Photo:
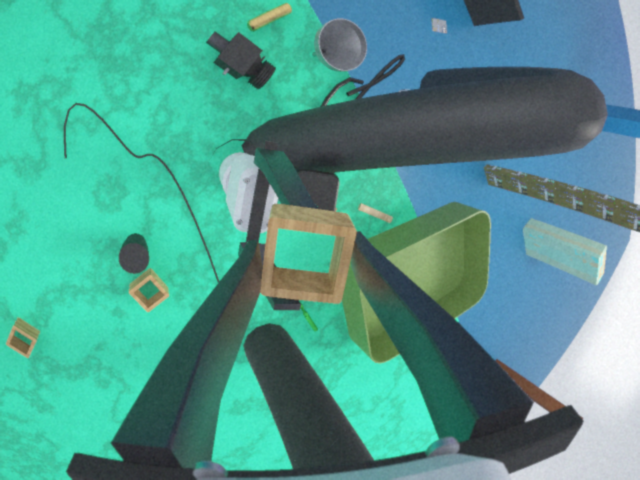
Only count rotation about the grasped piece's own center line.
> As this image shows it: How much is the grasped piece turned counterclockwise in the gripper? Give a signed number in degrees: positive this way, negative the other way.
-13

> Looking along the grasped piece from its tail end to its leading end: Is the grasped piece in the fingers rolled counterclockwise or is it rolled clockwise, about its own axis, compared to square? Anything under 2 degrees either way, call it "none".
clockwise
